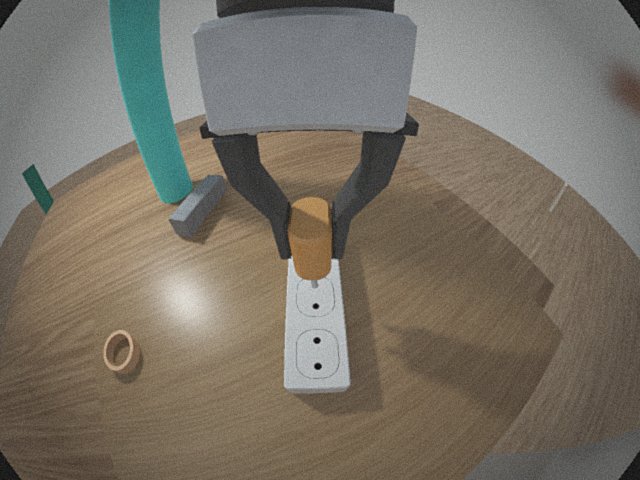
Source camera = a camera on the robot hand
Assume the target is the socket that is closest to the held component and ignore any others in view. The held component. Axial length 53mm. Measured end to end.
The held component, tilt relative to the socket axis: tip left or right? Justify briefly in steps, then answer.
Tip at (314, 274)
50 mm back along its center line: (310, 220)
If it were straight, that would be at (313, 220)
The difference has a component of 3.1 px left
At about 1.88 px/mm, that's 3.1 / 1.88 = 1.6 mm
Its top leans asin(1.6 / 50) = 2° that way, so its tip points right
So: right
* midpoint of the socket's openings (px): (315, 295)
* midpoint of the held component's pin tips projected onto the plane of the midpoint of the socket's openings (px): (315, 294)
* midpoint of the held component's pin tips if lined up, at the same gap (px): (314, 276)
